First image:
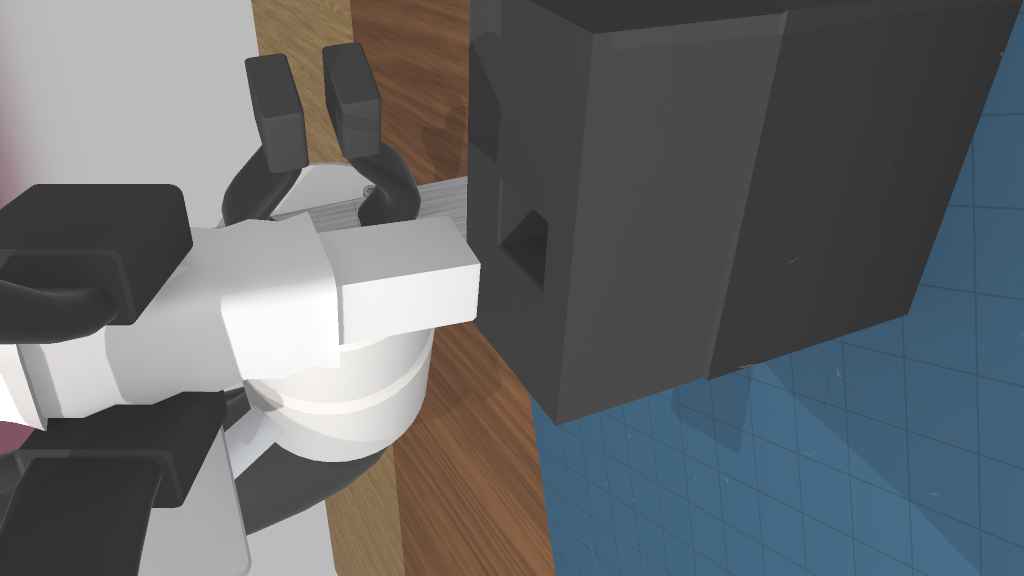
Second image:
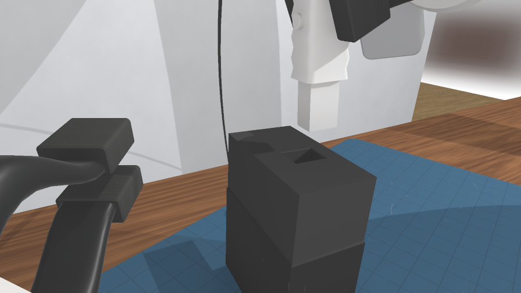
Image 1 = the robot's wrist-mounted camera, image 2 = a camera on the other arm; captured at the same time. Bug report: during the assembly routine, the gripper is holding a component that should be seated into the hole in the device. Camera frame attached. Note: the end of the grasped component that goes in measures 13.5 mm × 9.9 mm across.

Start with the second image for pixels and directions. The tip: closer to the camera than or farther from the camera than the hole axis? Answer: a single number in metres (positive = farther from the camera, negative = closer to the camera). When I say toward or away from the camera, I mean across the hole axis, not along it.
0.0034

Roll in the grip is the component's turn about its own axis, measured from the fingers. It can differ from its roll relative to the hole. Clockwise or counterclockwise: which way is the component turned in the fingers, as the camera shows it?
clockwise

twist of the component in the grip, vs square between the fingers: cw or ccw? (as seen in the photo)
cw

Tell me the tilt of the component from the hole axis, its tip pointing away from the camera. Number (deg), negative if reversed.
1

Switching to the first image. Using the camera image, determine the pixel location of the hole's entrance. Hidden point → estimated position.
(521, 235)

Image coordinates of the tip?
(463, 266)

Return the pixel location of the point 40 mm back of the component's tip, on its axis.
(176, 312)

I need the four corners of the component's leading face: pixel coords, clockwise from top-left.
(450, 217), (480, 263), (476, 317), (447, 269)

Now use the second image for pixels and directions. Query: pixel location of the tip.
(316, 126)

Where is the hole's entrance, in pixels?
(303, 155)

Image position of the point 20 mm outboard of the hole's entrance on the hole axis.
(308, 110)

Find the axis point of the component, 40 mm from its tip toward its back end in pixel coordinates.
(320, 27)

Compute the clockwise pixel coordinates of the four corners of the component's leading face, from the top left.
(298, 125), (323, 121), (335, 127), (309, 132)

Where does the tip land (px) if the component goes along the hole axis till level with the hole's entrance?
(313, 153)

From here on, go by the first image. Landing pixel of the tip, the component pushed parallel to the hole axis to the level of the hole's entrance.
(537, 249)

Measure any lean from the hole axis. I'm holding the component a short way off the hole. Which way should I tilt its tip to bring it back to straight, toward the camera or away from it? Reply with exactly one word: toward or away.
away

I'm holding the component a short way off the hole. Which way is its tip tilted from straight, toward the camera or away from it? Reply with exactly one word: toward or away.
toward
